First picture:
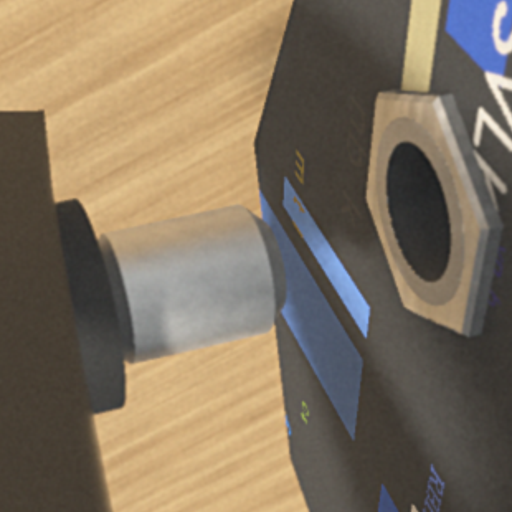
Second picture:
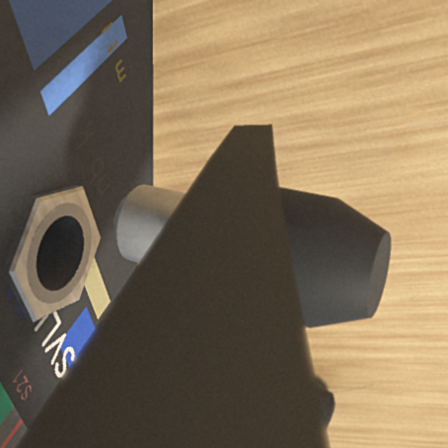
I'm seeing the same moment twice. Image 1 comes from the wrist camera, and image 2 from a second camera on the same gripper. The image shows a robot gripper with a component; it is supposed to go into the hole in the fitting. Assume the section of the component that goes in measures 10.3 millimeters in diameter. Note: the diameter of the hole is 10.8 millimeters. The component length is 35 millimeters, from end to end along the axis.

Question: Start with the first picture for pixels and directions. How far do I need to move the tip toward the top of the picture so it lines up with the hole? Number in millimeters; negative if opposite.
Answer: 1.5
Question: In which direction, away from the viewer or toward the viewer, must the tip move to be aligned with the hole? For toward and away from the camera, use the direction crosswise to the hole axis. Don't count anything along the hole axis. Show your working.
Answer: The first picture: tip at [269, 264], hole at [417, 212]
The second picture: tip at [128, 220], hole at [60, 253]
Let g be the gap along the axis, d the offset away from the first picture's camera, and s the offset downward in the first picture
s ≈ 1.5 mm
In the first picture it looks 11.8 mm out along the axis: 0.92 g + 0.4 d = 11.8
In the second picture it looks -6.3 mm across the axis (down is positive): -1.0 d + 0.08 s = -6.3
Solving: g = 10.0 mm, d = 6.4 mm
Final answer: Toward
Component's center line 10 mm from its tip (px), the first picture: [147, 292]
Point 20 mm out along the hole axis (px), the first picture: [159, 269]
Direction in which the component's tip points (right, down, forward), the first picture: [0.96, -0.21, 0.15]
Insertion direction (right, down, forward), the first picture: [0.96, -0.21, 0.16]
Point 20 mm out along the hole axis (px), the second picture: [189, 283]
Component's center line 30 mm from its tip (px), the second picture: [341, 266]
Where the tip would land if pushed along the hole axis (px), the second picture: [64, 206]
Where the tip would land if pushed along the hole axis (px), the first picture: [389, 238]
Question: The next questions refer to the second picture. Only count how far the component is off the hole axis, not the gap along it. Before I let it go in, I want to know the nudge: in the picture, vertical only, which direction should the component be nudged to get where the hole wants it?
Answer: Down
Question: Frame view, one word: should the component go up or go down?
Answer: down
